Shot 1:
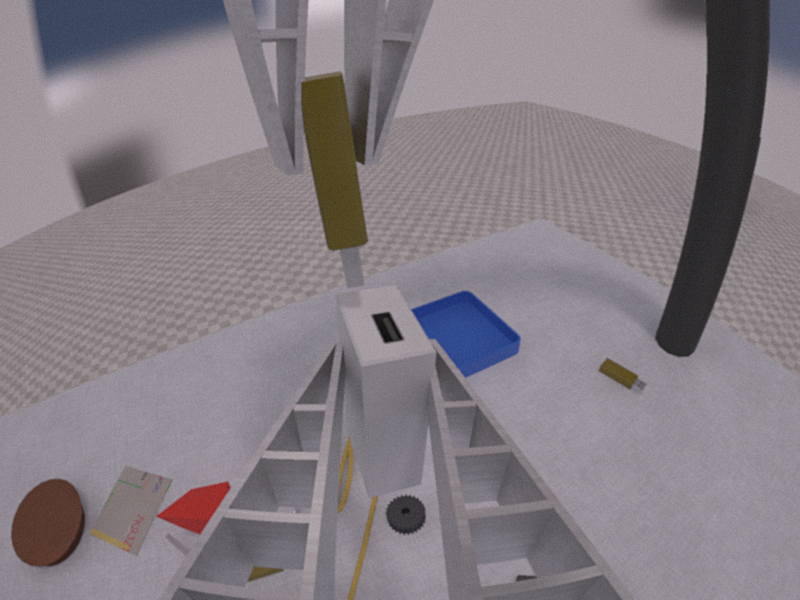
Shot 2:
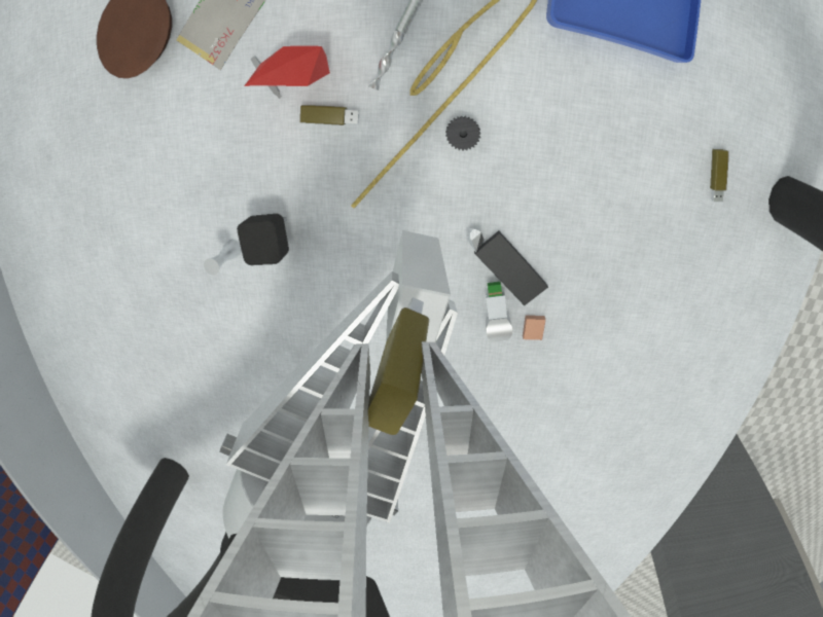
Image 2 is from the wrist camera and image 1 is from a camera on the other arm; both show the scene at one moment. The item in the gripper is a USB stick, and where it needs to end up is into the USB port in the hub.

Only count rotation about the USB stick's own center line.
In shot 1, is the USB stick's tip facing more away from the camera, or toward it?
away

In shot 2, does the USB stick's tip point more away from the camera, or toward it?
away

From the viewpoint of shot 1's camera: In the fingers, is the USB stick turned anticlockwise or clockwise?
clockwise

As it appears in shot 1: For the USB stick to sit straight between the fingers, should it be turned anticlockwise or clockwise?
anticlockwise
